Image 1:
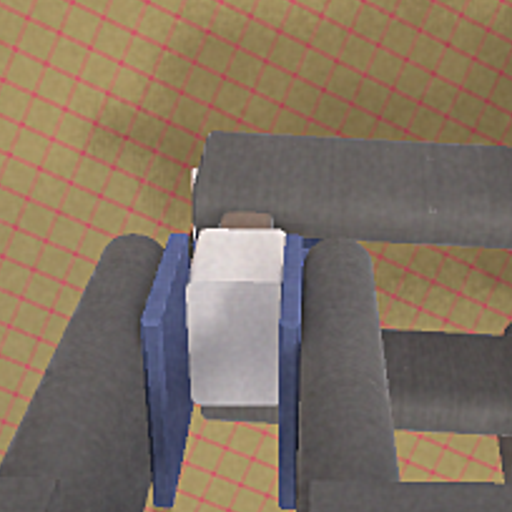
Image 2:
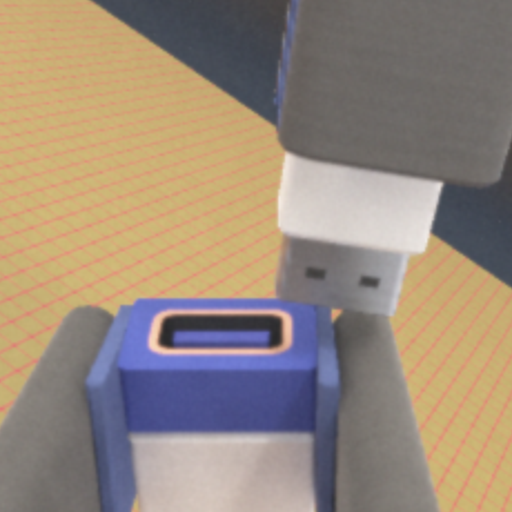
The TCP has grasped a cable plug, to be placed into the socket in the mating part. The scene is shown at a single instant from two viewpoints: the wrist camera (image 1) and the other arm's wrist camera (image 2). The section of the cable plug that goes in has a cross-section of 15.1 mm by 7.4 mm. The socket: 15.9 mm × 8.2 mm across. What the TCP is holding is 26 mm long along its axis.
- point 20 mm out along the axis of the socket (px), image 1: (265,406)
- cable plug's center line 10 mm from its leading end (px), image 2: (349,222)
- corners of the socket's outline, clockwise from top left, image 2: (162,314), (283,314), (283,349), (155,349)
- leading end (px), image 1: (248,261)
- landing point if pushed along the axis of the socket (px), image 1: (245,245)
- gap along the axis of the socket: 4.3 mm
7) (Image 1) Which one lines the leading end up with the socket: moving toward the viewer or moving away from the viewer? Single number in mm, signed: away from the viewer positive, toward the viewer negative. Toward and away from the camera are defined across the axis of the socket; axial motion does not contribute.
+14.3
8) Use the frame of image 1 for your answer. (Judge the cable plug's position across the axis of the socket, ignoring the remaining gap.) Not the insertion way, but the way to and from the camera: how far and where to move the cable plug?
14.3 mm farther from the camera
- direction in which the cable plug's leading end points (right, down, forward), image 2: [-0.17, 0.86, 0.49]
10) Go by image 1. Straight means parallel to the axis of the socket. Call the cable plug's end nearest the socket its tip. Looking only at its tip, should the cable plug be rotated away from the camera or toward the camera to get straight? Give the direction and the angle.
Toward the camera, 11°
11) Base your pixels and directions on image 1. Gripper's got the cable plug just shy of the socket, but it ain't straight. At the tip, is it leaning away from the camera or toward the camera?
Away
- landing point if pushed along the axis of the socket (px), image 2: (332,326)
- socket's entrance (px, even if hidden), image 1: (253,323)
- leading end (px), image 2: (333,298)
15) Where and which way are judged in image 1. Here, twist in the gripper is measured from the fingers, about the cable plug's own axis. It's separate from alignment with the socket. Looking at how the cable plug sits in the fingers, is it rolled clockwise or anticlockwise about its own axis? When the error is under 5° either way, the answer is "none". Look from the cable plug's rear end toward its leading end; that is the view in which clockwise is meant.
none
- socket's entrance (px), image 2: (221,331)
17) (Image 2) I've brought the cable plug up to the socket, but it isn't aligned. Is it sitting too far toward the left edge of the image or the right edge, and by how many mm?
The right edge, 14.3 mm
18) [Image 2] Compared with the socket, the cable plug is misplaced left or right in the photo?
Right
